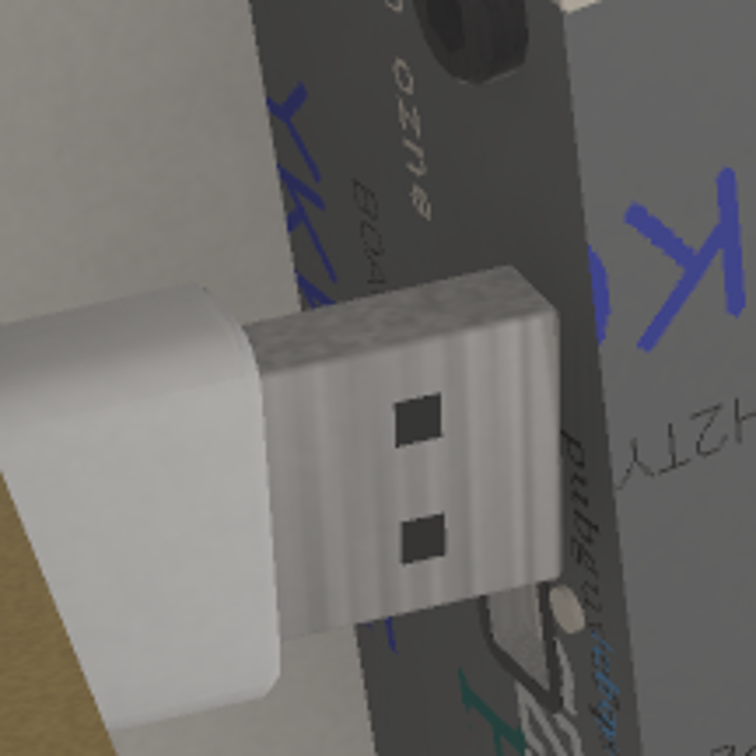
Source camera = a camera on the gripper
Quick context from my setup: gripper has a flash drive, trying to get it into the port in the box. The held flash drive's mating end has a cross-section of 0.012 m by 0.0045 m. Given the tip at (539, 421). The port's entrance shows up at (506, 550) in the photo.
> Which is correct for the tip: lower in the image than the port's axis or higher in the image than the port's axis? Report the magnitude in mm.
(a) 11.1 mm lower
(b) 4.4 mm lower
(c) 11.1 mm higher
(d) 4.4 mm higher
d
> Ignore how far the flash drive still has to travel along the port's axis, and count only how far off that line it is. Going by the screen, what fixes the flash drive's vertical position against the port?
Bring it lower
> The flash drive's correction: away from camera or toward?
Away from the camera.
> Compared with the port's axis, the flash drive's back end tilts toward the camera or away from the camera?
Away
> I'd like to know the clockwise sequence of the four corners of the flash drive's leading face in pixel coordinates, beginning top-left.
(514, 260), (561, 308), (565, 579), (519, 526)
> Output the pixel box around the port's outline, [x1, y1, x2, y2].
[460, 403, 551, 695]
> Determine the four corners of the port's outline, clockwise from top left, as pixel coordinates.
(460, 403), (520, 452), (551, 695), (493, 641)
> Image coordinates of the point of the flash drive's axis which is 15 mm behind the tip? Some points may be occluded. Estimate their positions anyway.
(168, 506)
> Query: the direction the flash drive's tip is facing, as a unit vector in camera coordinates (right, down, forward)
[0.97, -0.22, 0.05]
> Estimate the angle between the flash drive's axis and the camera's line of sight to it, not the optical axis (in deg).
71°
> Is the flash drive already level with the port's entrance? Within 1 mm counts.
Yes
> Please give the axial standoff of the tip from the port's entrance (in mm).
0.9 mm
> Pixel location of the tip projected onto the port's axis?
(487, 558)
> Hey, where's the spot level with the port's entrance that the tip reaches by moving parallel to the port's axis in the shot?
(561, 413)
